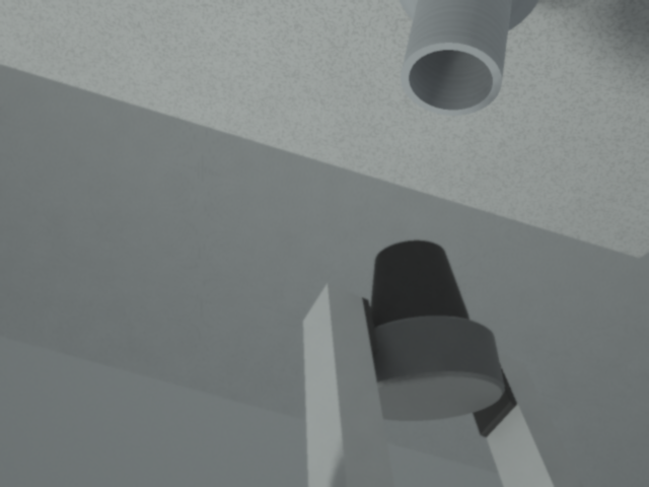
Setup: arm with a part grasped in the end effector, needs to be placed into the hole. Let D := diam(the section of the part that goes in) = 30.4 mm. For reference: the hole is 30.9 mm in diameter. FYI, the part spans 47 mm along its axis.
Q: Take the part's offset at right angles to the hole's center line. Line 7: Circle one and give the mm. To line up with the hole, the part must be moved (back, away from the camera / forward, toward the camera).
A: Forward, toward the camera, 5 mm

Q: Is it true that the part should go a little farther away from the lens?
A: No

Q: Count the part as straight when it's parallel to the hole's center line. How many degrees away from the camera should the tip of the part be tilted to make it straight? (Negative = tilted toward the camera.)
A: -3°

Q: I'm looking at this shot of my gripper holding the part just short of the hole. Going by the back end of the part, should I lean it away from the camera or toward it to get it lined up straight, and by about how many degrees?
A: Away from the camera, 3°

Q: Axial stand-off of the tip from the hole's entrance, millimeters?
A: 73 mm

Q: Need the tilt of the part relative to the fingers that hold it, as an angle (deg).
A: 27 degrees

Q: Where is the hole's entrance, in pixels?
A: (450, 81)

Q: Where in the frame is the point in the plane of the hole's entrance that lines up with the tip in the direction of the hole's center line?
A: (441, 89)

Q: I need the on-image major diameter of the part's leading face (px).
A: 71 px

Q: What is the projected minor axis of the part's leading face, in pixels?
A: 35 px

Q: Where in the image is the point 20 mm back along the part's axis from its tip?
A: (417, 315)

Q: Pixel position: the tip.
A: (410, 259)

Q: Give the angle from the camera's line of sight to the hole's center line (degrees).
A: 46 degrees

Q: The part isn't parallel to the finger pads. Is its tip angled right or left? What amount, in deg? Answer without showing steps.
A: Left, 12 degrees

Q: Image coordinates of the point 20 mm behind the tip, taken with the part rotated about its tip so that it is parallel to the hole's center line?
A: (399, 315)

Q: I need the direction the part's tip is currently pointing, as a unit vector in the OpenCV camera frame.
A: [-0.04, -0.85, 0.53]

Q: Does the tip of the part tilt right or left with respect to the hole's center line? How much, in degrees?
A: Left, 15 degrees

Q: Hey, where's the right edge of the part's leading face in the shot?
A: (445, 257)
